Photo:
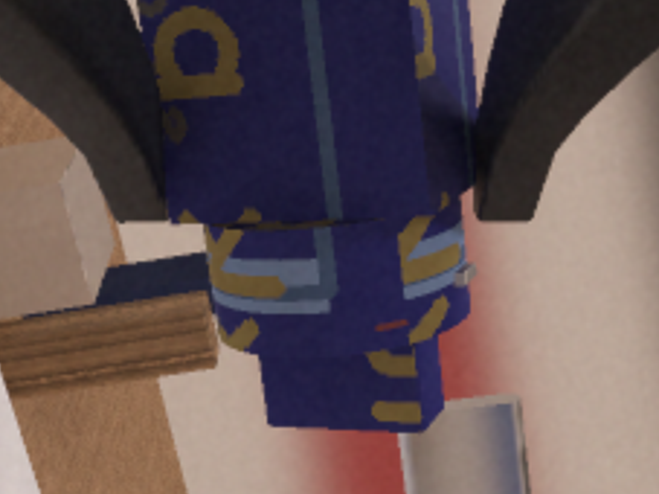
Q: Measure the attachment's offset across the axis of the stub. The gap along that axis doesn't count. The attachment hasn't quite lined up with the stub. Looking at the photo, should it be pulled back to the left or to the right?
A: It should be pulled back to the right.
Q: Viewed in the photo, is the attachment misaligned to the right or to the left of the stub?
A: Left
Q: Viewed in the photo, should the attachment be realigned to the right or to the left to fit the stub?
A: Right
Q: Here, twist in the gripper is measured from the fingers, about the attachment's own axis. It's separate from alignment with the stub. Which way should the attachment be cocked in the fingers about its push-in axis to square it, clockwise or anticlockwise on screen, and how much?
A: anticlockwise, 21.9°
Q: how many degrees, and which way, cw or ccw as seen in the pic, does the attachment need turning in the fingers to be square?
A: 21.9° ccw
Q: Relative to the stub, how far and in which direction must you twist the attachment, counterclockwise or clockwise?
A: Twist it 22.1° counterclockwise.
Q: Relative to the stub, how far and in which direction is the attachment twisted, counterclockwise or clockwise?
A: It's twisted 22.1° clockwise.
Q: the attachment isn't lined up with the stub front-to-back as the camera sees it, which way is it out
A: forward, toward the camera
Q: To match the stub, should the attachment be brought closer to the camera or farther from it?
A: Farther
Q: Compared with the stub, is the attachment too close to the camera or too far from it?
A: Too close
